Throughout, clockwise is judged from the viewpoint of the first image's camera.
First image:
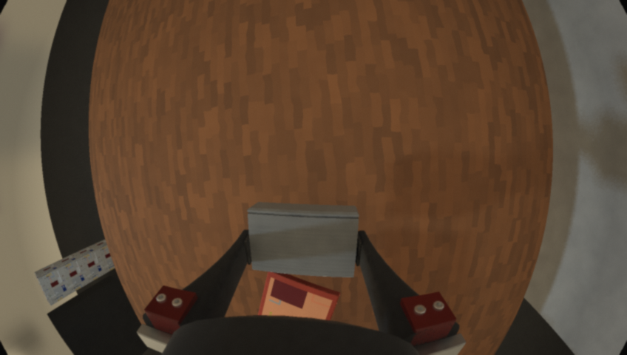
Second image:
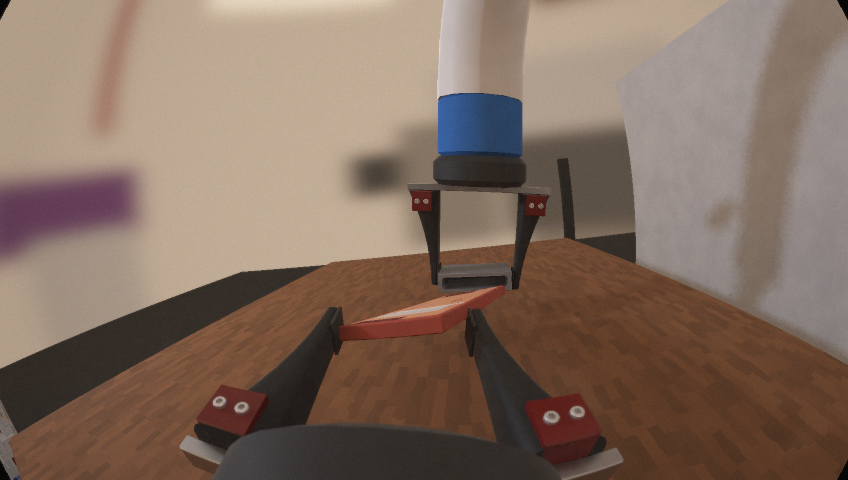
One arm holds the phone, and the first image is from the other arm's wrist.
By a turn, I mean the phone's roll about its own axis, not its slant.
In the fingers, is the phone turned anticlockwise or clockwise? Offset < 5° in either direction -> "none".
Clockwise
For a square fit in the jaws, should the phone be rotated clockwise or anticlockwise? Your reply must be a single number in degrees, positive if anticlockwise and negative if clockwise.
+12
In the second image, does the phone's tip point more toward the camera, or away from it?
Away
